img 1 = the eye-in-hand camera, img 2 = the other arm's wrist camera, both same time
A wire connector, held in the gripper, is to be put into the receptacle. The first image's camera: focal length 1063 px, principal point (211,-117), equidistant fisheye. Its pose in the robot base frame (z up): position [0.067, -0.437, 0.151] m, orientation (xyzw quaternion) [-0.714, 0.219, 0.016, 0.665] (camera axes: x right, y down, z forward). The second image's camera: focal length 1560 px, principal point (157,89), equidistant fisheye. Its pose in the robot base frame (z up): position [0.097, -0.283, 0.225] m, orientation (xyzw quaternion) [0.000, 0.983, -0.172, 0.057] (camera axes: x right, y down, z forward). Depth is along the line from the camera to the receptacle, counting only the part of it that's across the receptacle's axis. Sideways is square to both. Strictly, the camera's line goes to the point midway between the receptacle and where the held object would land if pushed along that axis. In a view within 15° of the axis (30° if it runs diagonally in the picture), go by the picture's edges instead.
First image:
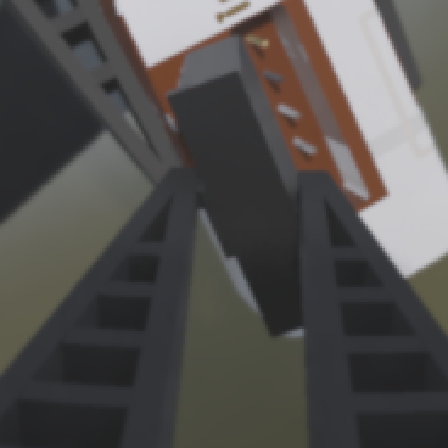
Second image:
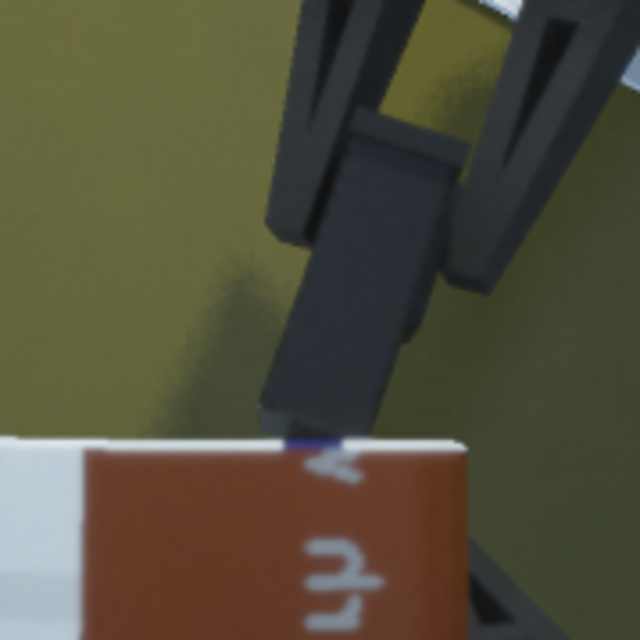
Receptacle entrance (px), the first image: (301,117)
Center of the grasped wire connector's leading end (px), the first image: (255,148)
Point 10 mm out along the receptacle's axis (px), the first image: (327,130)
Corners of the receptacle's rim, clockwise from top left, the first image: (227,29), (282,0), (370,199), (319,228)
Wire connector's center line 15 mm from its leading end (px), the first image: (255,186)
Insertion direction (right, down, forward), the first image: [-0.27, 0.04, 0.96]
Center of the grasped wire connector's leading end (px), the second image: (306,436)
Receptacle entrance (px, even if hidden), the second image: (203,462)
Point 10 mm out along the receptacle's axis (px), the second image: (204,342)
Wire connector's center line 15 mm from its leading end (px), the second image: (365,267)
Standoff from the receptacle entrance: 2 mm
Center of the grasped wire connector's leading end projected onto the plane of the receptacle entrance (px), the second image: (306,463)
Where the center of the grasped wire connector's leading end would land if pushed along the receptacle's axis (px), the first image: (251,145)

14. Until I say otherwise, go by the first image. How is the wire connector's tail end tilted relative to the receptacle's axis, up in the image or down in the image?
Down

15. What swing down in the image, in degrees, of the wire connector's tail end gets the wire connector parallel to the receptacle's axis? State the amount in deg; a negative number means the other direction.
-15

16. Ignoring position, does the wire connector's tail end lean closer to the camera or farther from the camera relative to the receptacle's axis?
Closer

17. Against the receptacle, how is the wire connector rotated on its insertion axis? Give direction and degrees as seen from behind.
Clockwise 2°

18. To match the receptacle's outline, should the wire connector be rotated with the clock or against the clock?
against

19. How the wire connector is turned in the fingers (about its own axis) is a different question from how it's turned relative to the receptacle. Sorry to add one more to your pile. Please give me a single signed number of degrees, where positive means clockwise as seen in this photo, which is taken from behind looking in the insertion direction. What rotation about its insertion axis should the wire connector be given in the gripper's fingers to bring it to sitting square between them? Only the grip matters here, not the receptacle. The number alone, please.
23

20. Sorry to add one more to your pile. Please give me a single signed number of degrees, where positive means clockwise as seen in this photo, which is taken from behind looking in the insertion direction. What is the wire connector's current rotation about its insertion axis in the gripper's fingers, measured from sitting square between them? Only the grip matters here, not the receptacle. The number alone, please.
-23

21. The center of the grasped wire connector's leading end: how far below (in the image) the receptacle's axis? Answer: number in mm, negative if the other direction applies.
7

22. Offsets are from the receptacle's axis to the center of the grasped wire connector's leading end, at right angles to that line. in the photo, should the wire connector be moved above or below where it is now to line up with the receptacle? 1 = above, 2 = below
1

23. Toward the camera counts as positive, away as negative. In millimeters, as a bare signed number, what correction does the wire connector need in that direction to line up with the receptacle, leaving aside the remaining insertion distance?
-5

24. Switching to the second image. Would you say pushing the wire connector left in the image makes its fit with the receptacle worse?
No

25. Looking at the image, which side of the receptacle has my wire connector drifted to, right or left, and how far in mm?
Right, 8 mm
